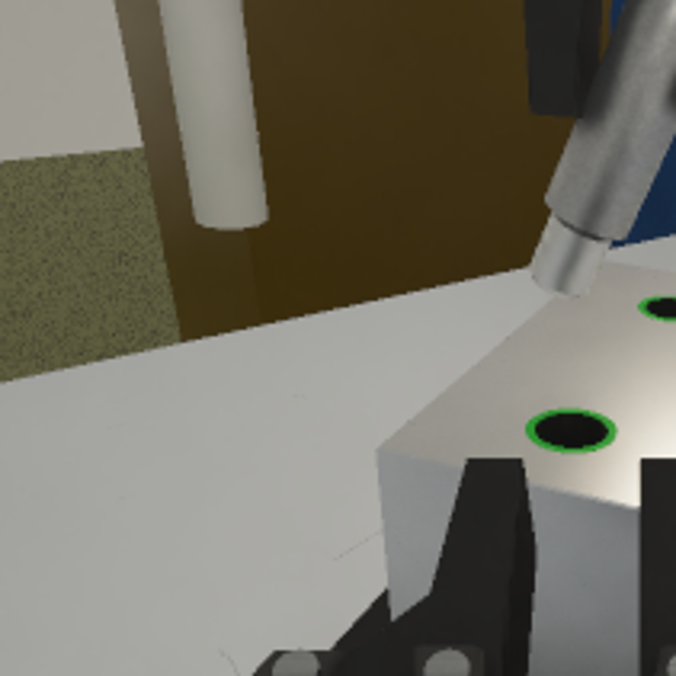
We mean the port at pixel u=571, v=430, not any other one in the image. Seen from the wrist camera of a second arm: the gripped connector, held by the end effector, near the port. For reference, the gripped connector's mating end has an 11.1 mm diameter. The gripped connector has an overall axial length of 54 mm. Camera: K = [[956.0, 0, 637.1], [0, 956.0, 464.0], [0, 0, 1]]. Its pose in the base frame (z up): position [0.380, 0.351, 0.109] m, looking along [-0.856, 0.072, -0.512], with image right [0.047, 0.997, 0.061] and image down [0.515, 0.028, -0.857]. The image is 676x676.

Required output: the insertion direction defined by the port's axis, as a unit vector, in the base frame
[0.00, 0.00, -1.00]
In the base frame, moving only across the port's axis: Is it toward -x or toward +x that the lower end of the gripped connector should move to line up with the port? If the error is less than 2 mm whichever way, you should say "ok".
+x
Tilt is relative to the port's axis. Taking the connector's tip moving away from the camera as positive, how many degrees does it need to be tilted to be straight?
-3.0°
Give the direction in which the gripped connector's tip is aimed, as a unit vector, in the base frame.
[-0.05, -0.36, -0.93]
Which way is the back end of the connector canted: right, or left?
It's canted right.
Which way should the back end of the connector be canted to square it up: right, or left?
It should be canted left.
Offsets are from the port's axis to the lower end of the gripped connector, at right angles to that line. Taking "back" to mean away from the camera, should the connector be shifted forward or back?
forward
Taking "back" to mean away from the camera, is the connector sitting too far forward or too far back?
too far back
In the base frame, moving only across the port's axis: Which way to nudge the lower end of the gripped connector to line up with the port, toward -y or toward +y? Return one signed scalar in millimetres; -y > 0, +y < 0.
-3.5
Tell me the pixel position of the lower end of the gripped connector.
[555, 287]
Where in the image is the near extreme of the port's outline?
[571, 448]
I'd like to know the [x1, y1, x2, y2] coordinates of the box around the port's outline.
[534, 412, 608, 448]
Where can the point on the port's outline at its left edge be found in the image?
[534, 429]
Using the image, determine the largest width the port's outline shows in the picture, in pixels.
74 px
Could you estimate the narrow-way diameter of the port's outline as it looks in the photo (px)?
36 px
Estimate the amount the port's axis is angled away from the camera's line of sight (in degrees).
61.0°
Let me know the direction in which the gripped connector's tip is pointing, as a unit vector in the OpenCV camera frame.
[-0.42, 0.76, 0.49]
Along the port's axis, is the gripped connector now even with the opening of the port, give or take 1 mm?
no
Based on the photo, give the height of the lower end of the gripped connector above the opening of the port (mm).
14.1 mm
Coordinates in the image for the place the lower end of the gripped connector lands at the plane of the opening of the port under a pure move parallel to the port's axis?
[554, 360]
